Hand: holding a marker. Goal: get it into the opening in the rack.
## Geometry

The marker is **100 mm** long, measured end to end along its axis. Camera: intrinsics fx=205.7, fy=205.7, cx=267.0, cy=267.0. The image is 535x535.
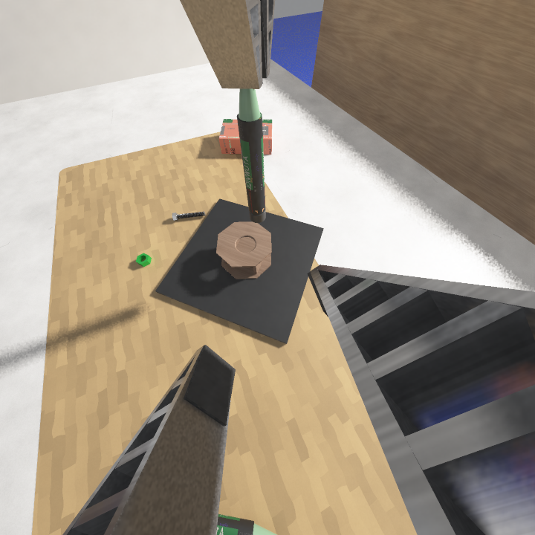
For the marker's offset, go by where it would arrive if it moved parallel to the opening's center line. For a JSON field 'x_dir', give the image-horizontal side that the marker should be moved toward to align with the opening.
left
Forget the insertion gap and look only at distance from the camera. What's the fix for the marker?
Move it away from the camera.
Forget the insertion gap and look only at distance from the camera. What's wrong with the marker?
Too close to the camera.
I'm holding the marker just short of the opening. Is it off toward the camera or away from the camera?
It's off toward the camera.
